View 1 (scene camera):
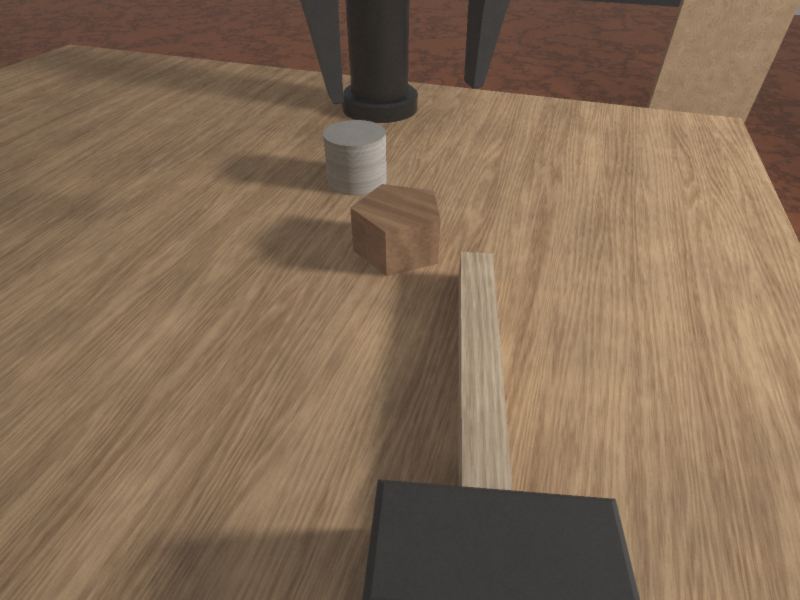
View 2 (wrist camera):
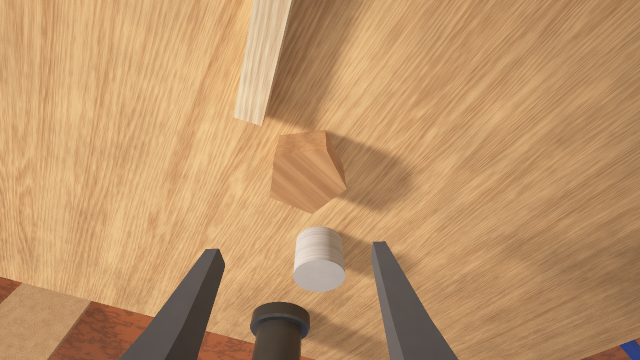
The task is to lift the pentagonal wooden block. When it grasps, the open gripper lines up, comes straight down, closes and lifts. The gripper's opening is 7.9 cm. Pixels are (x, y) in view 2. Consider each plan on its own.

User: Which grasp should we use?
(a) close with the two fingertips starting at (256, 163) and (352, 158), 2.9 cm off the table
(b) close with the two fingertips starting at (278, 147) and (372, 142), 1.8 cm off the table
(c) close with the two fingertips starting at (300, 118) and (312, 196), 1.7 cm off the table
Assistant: (a)
